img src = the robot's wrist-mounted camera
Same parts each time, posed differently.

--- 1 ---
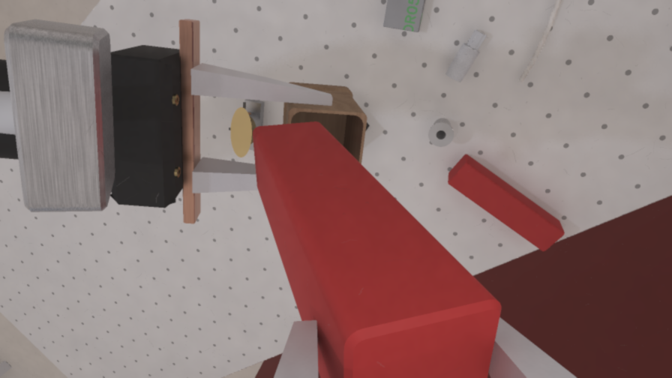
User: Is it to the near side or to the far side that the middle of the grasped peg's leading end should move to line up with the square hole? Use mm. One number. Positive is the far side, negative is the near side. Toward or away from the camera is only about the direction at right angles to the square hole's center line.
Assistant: 4

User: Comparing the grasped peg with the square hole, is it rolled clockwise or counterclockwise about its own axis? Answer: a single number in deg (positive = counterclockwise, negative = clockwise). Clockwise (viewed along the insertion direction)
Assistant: 6

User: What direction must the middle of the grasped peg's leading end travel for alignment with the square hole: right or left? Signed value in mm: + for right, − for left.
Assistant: 17
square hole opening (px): (325, 148)
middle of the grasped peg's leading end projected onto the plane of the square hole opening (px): (288, 146)

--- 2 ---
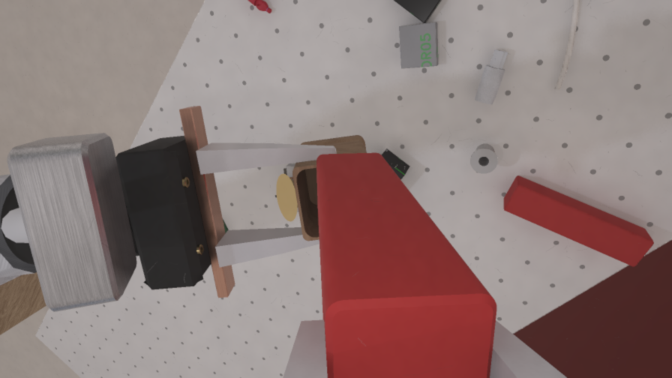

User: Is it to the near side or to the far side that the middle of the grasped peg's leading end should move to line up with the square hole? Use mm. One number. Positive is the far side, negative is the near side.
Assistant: 7

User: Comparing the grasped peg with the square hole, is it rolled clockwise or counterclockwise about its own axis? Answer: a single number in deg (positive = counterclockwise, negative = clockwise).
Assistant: -7

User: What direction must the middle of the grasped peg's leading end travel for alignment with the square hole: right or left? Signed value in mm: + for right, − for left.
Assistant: -7
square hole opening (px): (336, 200)
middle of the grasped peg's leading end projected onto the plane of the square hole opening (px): (349, 184)

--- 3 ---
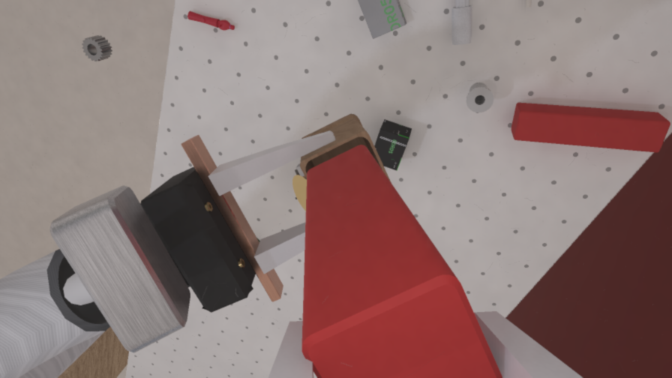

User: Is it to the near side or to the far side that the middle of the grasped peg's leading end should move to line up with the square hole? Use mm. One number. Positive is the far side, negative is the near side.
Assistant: 1

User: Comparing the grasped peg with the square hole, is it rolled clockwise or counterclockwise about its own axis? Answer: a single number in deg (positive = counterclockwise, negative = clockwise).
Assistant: 0

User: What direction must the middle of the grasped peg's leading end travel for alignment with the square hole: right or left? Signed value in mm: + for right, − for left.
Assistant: 1
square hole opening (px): (348, 179)
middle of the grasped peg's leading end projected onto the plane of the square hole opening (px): (346, 178)

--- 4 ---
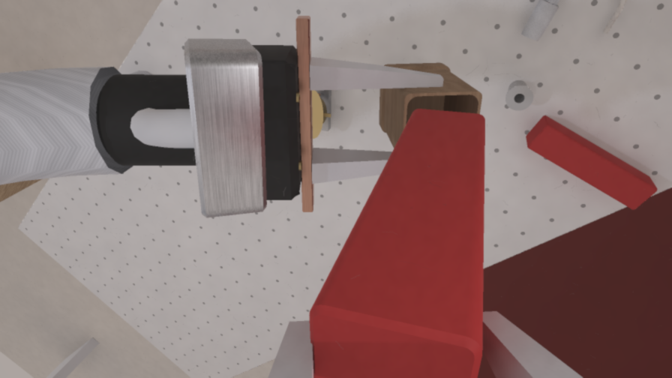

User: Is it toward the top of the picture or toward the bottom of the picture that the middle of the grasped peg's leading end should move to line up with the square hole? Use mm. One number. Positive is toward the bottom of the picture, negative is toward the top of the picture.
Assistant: 1

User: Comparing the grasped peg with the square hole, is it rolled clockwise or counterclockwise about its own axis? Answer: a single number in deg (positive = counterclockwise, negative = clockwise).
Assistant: -1

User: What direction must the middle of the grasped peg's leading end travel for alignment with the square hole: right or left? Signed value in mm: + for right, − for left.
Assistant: 5
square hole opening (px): (440, 130)
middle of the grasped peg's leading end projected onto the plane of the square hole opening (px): (431, 127)

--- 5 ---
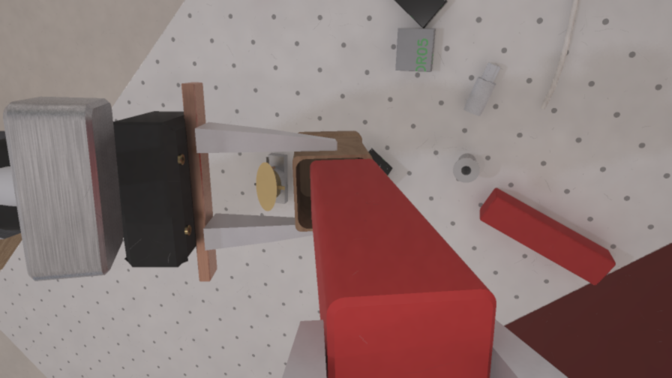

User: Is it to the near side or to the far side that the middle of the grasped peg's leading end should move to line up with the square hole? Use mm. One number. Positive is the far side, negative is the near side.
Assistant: 1

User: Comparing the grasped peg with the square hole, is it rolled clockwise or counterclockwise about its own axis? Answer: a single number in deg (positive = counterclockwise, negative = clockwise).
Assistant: 0

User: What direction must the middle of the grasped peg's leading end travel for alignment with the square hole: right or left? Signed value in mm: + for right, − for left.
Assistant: -5
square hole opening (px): (333, 193)
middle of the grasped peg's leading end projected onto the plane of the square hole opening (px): (343, 190)

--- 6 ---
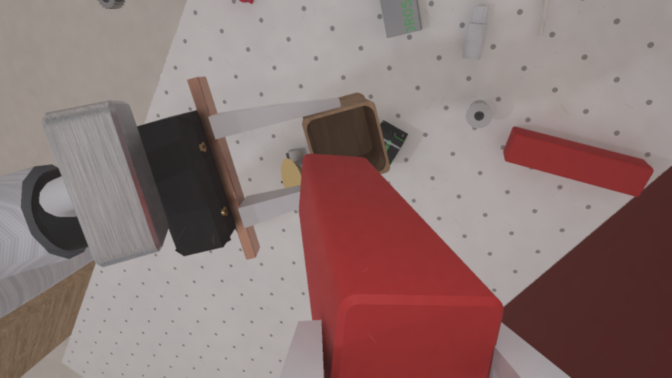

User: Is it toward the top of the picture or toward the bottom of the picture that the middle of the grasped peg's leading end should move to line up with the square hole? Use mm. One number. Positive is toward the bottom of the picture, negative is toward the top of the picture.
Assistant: -16

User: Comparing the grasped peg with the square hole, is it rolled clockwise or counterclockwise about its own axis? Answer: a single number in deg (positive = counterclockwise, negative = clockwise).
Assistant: -21

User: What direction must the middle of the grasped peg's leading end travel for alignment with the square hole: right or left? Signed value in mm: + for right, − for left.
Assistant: 8
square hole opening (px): (347, 146)
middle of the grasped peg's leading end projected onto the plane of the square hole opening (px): (331, 178)

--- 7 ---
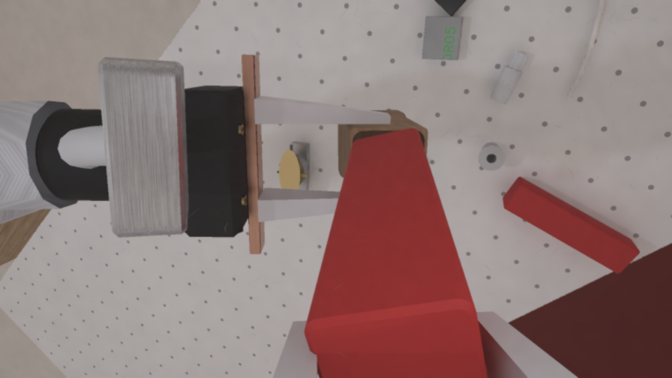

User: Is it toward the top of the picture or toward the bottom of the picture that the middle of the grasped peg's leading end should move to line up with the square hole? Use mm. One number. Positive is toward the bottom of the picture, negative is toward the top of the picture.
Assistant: 2

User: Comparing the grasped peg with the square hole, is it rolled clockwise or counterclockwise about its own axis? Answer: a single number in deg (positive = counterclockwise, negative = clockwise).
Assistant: 14

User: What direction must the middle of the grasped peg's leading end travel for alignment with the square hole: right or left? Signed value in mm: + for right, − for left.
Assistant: 0
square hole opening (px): (388, 166)
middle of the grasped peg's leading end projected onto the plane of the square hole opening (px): (387, 161)

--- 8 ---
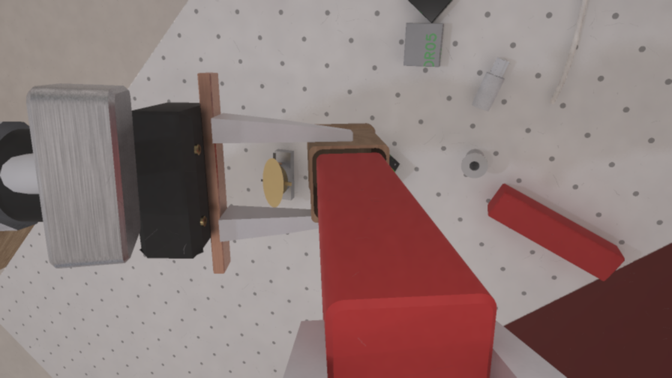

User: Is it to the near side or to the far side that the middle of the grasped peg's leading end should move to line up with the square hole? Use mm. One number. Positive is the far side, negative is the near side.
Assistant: 0

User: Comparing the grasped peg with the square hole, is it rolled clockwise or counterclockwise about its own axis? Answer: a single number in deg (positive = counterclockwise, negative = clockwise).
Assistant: 0

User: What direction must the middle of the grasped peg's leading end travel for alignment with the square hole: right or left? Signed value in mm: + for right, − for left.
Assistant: 0
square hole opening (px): (349, 184)
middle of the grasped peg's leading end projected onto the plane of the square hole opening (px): (349, 184)
